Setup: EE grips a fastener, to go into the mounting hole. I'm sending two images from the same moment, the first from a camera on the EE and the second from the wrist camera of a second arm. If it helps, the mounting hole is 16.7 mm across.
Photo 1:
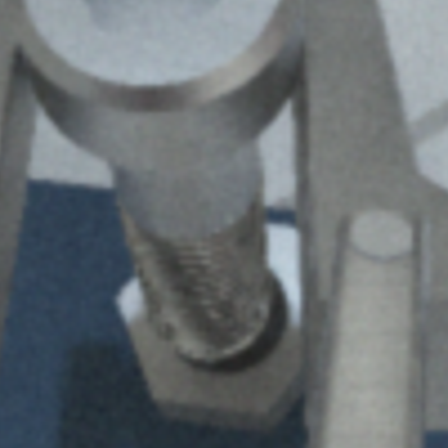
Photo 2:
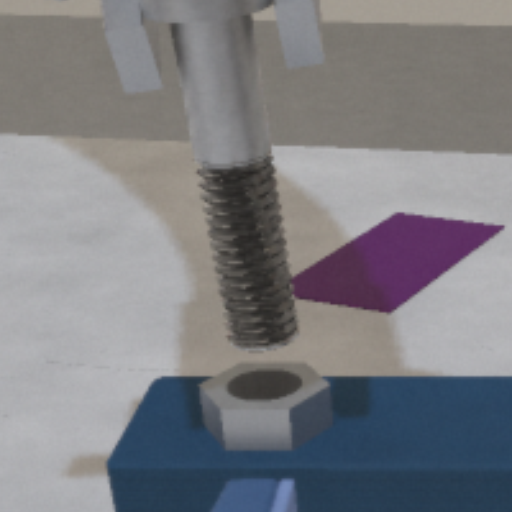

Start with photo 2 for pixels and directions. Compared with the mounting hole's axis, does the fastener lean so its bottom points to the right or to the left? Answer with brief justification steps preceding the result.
Bottom at (264, 337)
50 mm back along its center line: (224, 101)
If it were straight, that would be at (238, 98)
The difference has a component of 14.2 px to the left
At about 5.17 px/mm, that's 14.2 / 5.17 = 2.7 mm
Its rear end leans asin(2.7 / 50) = 3° that way, so its bottom points to the right
Final answer: Right
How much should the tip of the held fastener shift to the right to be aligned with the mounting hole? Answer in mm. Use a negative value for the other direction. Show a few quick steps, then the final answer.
Bottom at (264, 337), mounting hole at (264, 384)
Gap along the axis ≈ 10.5 mm
Pushed straight in, it lands at (268, 381)
Its miss has a component of 4.9 px to the right
Scale that way ≈ 4.58 px/mm
Offset = 4.9 / 4.58 = 1.1 mm
Final answer: -1.1
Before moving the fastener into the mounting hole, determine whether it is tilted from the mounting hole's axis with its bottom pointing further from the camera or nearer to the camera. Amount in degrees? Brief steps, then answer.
Bottom at (264, 337)
50 mm back along its center line: (224, 101)
If it were straight, that would be at (238, 98)
The difference has a component of 2.0 px nearer to the camera
At about 1.17 px/mm, that's 2.0 / 1.17 = 1.7 mm
Its rear end leans asin(1.7 / 50) = 2° that way, so its bottom points further from the camera
Final answer: 2 degrees further
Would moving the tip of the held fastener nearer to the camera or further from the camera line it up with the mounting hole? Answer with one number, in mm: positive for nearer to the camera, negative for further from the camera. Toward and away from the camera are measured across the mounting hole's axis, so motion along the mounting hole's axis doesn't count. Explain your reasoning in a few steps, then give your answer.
Photo 2: bottom at (264, 337), mounting hole at (264, 384)
Photo 1: bottom at (208, 300), mounting hole at (225, 311)
Let g be the gap along the axis, d the offset away from photo 2's camera, and s the offset to the right in photo 2
s ≈ 1.1 mm
In photo 2 it looks 10.2 mm out along the axis: 0.91 g + 0.41 d = 10.2
In photo 1 it looks 2.1 mm out along the axis: 0.31 g - 0.91 d + 0.27 s = 2.1
Solving: g = 10.5 mm, d = 1.6 mm
Final answer: 1.6
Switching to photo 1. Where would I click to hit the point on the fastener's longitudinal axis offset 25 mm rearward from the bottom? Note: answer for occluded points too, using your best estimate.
(196, 224)
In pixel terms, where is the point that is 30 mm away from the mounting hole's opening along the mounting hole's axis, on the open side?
(198, 234)
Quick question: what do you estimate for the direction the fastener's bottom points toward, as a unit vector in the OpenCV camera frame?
[0.02, 0.49, 0.87]
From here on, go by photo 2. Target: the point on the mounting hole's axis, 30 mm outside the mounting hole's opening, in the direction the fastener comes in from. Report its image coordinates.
(249, 252)
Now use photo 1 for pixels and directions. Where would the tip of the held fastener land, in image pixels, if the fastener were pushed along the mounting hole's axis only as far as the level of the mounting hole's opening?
(217, 324)
